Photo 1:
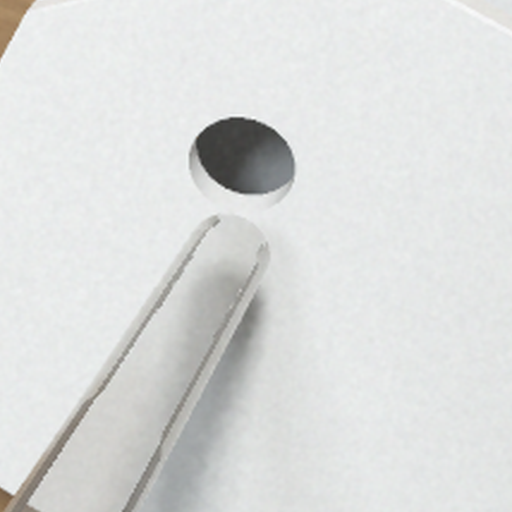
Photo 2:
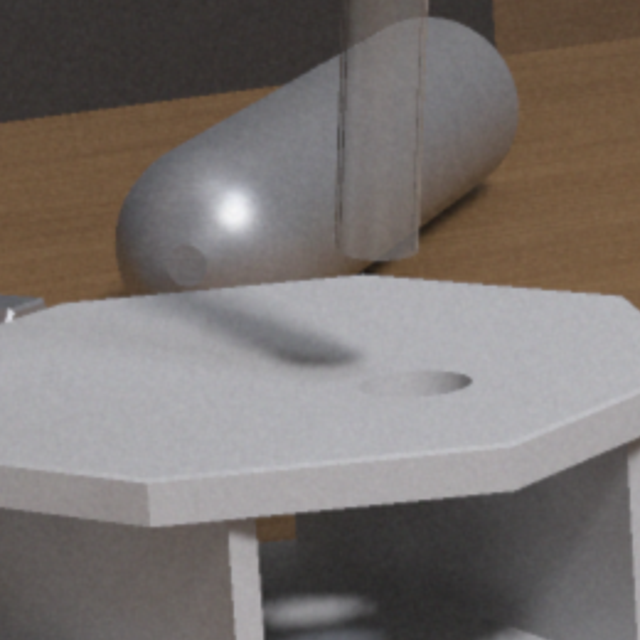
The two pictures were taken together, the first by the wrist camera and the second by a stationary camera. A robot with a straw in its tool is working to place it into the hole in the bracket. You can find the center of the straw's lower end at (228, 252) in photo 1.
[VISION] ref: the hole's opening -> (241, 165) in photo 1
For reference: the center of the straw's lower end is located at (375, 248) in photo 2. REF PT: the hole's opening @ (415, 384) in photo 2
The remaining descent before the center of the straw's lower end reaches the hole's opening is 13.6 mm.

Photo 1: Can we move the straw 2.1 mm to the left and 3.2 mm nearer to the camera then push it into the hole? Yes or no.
No. Swing the straw's rear end 3.5 degrees to the right and 7.2 degrees further from the camera, pivoting on its tip. Then make that move, and guide it straight in.
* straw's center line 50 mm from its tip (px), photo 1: (109, 451)
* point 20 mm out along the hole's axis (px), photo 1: (207, 246)
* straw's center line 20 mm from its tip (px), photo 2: (383, 54)
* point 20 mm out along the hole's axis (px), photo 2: (402, 188)
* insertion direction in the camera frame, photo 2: [0.08, 0.98, 0.18]
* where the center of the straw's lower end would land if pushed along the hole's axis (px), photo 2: (384, 380)
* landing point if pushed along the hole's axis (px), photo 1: (250, 197)

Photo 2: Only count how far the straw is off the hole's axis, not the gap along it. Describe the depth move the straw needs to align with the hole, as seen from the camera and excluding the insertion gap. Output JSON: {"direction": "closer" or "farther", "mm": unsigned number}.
{"direction": "closer", "mm": 2.3}
